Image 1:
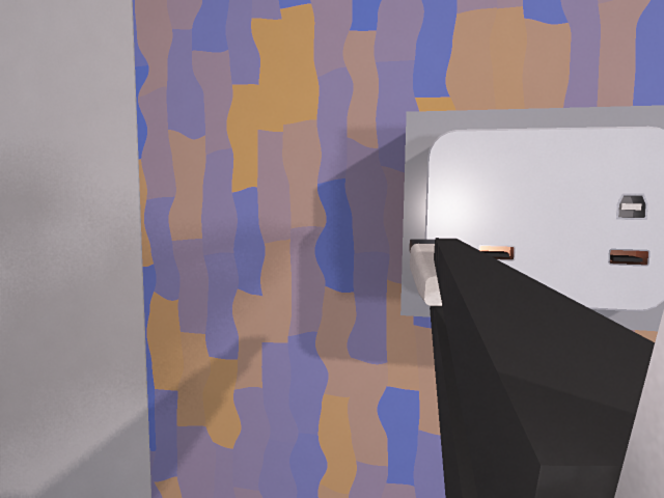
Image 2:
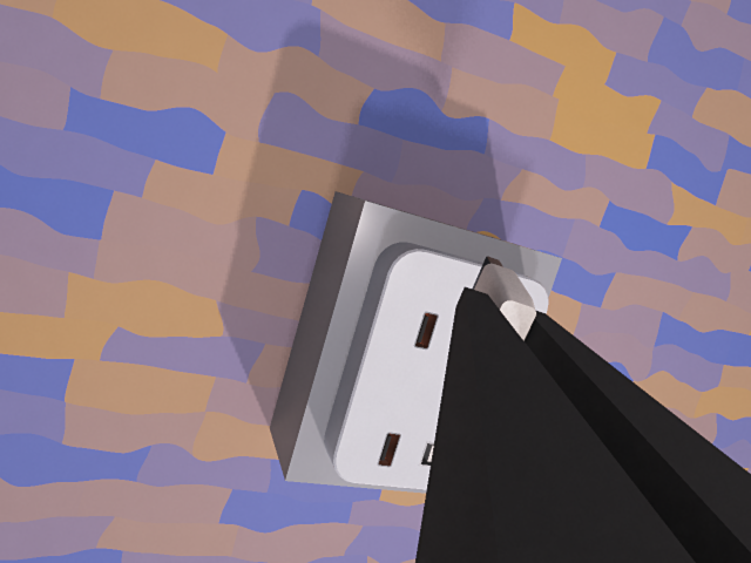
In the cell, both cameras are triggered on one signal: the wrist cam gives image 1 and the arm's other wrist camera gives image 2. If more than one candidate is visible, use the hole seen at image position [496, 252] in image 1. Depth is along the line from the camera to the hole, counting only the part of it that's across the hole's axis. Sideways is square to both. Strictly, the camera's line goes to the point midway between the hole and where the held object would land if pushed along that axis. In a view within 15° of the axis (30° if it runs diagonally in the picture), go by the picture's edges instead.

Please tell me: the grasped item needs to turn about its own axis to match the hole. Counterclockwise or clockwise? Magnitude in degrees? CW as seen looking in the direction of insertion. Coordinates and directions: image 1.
1 degree counterclockwise
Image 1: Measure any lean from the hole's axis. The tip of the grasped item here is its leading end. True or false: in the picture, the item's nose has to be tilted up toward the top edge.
False
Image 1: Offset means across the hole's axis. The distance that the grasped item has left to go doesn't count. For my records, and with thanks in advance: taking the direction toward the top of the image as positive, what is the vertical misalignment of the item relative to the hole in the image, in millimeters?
+4 mm
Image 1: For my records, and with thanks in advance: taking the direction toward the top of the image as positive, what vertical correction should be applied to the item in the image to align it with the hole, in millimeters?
-4 mm
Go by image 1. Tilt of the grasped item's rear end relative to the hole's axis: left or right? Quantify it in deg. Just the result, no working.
12 degrees right
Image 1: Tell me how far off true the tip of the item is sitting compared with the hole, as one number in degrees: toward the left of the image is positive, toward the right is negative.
12°
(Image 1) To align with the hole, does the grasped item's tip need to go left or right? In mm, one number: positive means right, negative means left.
+26
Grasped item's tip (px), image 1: (426, 245)
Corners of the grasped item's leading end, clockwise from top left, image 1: (409, 239), (443, 239), (442, 251), (409, 250)
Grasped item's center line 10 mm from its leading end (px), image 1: (431, 255)
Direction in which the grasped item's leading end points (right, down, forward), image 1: [0.01, -0.35, 0.93]
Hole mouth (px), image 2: (426, 330)
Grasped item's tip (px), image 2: (485, 274)
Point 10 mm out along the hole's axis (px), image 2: (438, 340)
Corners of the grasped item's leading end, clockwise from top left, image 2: (486, 255), (499, 260), (484, 293), (471, 289)
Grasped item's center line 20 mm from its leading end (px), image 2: (497, 299)
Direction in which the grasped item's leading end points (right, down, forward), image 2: [0.01, -0.35, 0.93]
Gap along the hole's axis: 20 mm
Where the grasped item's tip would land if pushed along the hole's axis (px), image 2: (457, 262)
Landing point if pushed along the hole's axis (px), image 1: (428, 241)
